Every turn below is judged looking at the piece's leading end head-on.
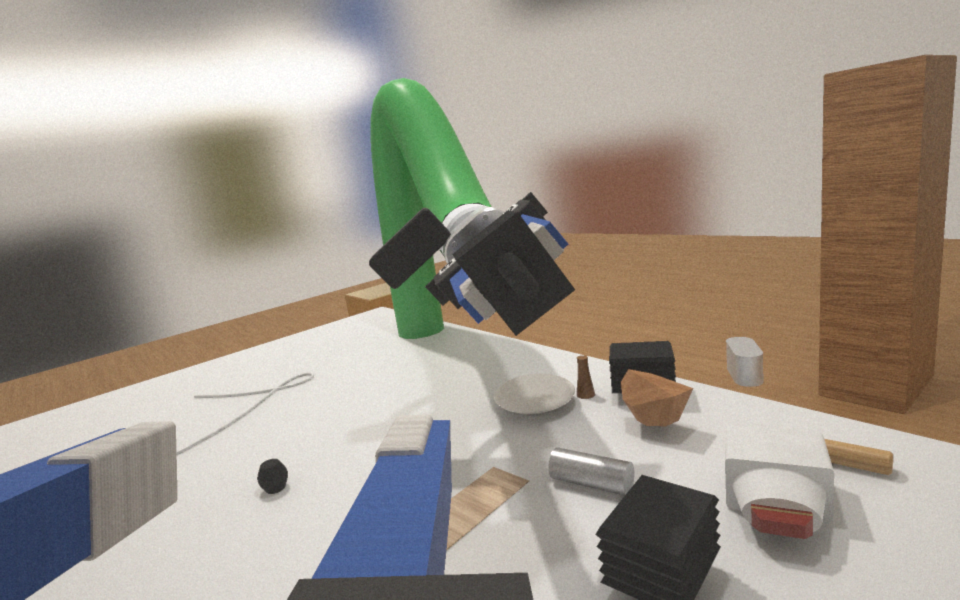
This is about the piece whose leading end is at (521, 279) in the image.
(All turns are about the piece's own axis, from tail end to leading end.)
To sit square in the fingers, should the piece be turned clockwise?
no

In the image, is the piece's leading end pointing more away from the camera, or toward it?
toward
